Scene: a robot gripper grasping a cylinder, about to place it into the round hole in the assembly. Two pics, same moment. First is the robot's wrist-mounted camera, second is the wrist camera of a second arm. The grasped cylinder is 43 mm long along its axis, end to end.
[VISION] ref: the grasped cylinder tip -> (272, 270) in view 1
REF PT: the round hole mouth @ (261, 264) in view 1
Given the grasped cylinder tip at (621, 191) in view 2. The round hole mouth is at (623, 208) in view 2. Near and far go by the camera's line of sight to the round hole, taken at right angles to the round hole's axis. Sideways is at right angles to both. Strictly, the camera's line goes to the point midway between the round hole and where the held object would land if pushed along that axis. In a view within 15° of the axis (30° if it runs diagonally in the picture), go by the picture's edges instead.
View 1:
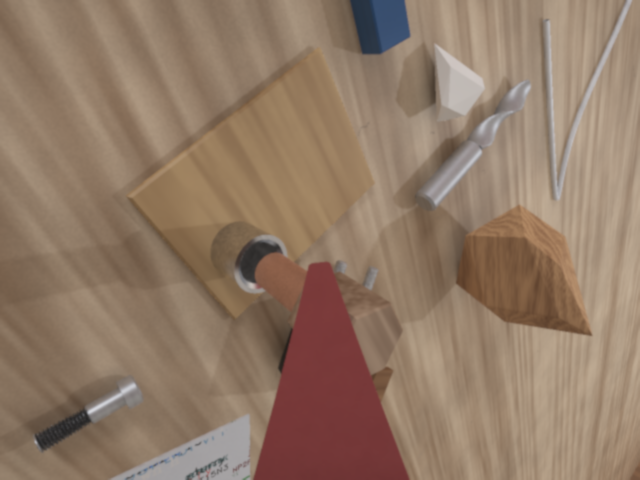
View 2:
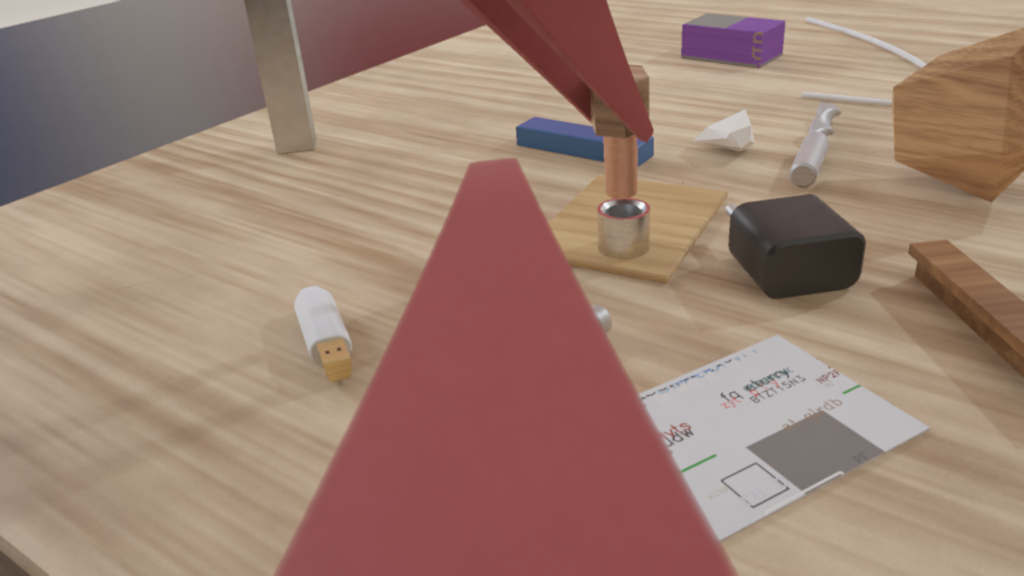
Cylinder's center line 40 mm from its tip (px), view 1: (361, 338)
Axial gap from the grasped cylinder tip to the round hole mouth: 6.5 mm
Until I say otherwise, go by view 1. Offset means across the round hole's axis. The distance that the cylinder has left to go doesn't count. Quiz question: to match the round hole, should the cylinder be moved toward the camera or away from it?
Away from it
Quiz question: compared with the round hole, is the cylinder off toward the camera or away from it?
Toward it
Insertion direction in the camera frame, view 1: [-0.63, -0.29, 0.72]
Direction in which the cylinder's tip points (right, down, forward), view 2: [0.09, 0.83, 0.54]
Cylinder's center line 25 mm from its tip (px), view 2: (620, 125)
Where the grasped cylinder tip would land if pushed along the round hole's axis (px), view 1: (260, 263)
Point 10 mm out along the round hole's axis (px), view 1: (280, 275)
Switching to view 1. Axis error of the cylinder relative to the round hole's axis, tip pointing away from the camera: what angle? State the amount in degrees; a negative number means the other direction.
1
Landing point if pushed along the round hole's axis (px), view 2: (621, 208)
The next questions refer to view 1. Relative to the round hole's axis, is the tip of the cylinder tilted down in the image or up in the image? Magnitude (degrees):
Up, 3°
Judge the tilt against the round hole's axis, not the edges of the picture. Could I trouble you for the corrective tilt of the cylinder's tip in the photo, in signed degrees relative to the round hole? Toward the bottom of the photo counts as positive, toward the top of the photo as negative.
+3°
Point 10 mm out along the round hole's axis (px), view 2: (623, 182)
